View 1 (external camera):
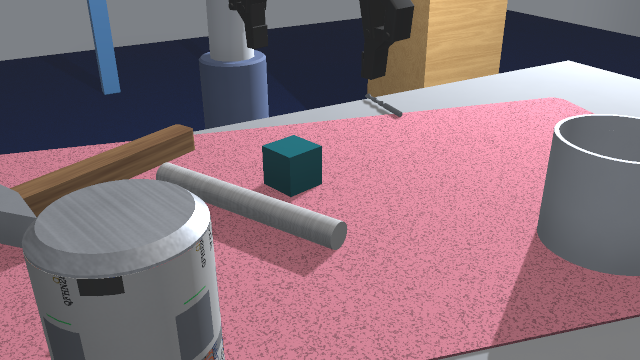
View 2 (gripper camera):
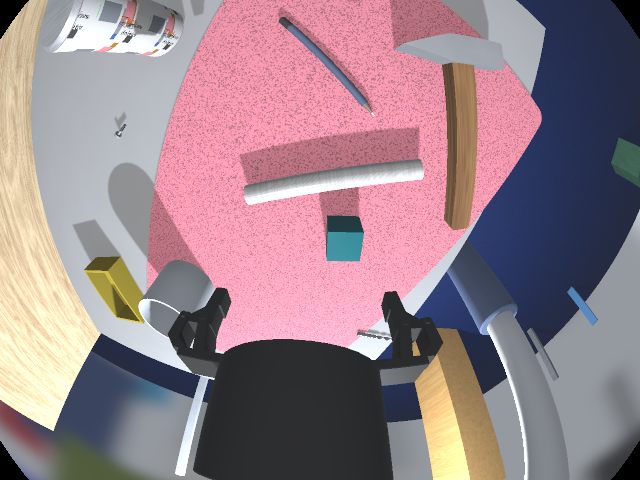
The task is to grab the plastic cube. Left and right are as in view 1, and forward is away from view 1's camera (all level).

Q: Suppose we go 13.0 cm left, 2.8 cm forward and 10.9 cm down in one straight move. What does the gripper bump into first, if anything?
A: The hammer
